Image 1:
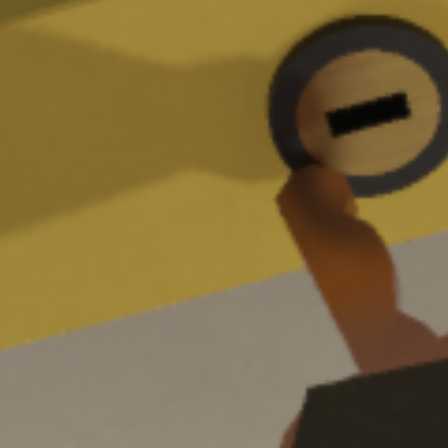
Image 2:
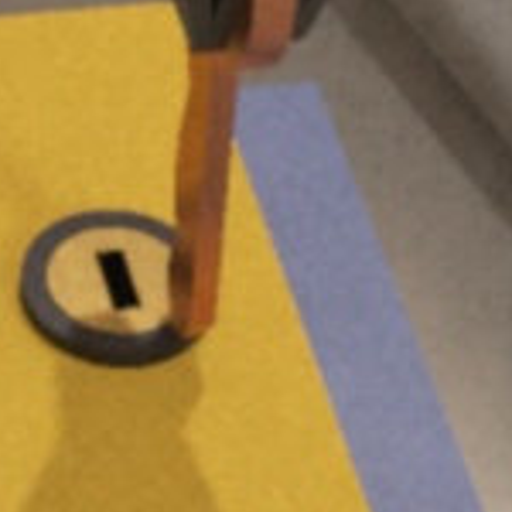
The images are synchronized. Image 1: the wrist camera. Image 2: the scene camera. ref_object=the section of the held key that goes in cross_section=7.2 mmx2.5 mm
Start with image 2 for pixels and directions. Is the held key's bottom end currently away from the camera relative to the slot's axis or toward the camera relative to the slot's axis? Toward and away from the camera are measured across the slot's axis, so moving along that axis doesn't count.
Toward

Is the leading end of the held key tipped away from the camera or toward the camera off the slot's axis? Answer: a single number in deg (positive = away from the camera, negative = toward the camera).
-9

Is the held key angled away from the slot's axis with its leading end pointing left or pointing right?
Right

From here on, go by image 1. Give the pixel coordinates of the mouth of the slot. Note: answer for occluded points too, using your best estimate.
(368, 114)

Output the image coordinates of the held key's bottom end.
(305, 179)

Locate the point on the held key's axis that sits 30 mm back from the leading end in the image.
(403, 360)

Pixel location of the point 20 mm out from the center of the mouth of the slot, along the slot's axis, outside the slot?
(399, 238)

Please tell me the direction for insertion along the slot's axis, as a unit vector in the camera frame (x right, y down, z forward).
[-0.15, -0.59, 0.79]

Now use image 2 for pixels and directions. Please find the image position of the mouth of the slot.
(118, 280)

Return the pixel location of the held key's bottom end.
(187, 329)

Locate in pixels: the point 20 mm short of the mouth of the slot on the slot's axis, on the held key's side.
(141, 116)

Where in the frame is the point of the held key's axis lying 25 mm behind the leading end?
(207, 92)

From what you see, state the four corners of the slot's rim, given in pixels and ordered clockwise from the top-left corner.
(93, 251), (123, 248), (143, 308), (112, 311)

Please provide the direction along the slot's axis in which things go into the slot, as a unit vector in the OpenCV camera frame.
[-0.11, 0.54, 0.84]

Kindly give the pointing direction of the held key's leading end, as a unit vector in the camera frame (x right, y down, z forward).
[-0.06, 0.66, 0.74]

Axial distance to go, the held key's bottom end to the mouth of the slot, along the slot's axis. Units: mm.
0.3 mm

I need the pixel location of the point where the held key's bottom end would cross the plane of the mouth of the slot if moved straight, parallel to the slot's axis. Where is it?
(187, 331)

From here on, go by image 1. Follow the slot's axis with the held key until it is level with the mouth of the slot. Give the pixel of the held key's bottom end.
(305, 177)

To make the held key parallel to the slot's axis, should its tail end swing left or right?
Left

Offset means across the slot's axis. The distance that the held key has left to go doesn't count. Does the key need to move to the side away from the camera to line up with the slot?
No

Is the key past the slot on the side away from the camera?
Yes
